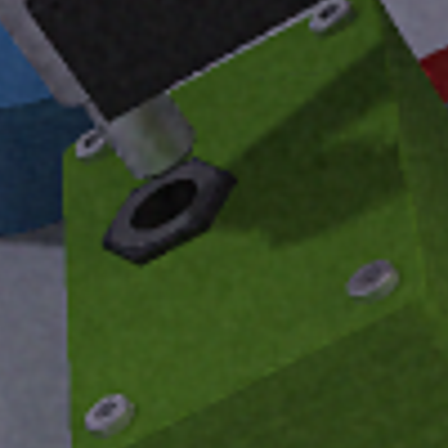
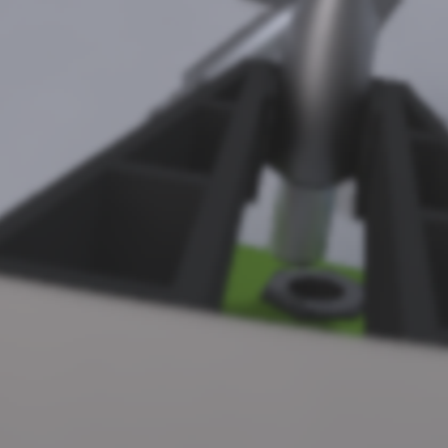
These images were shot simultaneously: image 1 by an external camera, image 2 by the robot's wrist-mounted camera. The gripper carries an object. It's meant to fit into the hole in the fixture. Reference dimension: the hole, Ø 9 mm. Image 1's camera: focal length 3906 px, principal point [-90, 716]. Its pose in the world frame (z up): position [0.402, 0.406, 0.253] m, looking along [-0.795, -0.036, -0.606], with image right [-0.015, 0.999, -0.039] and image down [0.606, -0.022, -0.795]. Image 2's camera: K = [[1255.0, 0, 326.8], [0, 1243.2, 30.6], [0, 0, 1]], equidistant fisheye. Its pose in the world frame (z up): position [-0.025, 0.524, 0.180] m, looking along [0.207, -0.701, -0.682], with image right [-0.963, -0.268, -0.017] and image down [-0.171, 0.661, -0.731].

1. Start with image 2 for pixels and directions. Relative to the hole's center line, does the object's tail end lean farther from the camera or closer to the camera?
farther
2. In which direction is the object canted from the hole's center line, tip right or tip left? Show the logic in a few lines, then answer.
Tip at [295, 258]
30 mm back along its center line: [327, 62]
If it were straight, that would be at [319, 63]
The difference has a component of 8.1 px right
At about 7.25 px/mm, that's 8.1 / 7.25 = 1.1 mm
Its tail end leans asin(1.1 / 30) = 2° that way, so its tip points left
Final answer: left
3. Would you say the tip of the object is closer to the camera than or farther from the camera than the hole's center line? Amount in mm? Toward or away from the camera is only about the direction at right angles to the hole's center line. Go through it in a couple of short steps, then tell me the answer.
Image 2: tip at [295, 258], hole at [316, 288]
Image 1: tip at [169, 160], hole at [164, 205]
Let g be the gap along the axis, d the offset away from image 2's camera, and s the offset to the right in image 2
s ≈ -3.6 mm
In image 2 it looks 4.0 mm out along the axis: 0.9 g + 0.44 d = 4.0
In image 1 it looks 3.3 mm across the axis (right is positive): -1.0 d + 0.04 s = 3.3
Solving: g = 6.1 mm, d = -3.4 mm
Final answer: closer, 3.4 mm
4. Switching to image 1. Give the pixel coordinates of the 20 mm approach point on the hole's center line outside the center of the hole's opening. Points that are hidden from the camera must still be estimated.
[75, 73]
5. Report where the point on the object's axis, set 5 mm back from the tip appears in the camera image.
[146, 127]
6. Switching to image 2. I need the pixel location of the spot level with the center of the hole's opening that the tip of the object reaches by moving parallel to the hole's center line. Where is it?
[290, 295]
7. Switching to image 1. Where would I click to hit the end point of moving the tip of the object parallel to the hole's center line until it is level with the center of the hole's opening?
[196, 201]
